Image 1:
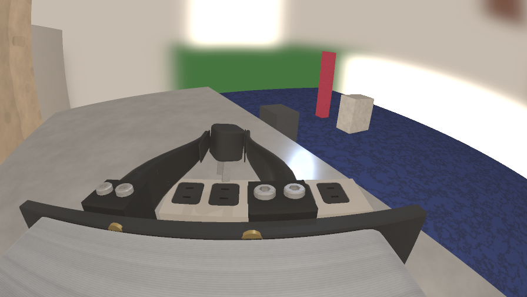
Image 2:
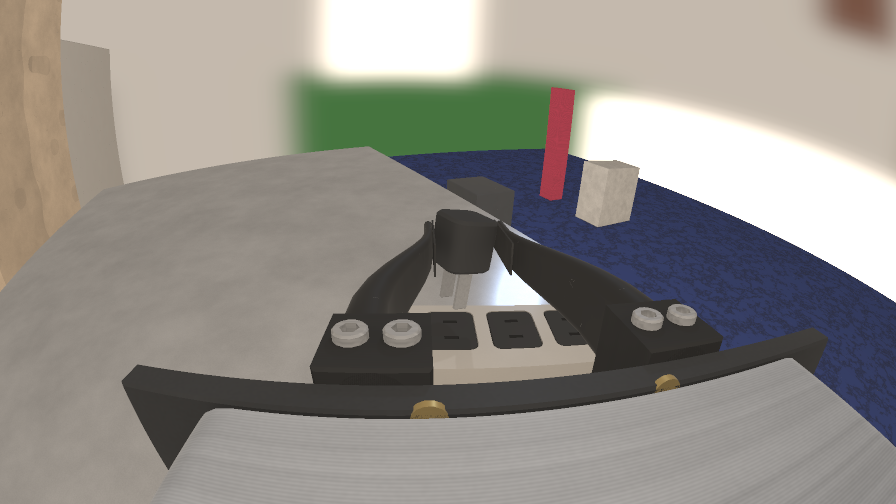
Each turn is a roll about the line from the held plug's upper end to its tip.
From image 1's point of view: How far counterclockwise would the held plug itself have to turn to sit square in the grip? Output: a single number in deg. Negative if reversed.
-25

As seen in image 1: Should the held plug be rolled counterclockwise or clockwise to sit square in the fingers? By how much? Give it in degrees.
clockwise, 25°

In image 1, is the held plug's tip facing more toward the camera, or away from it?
away
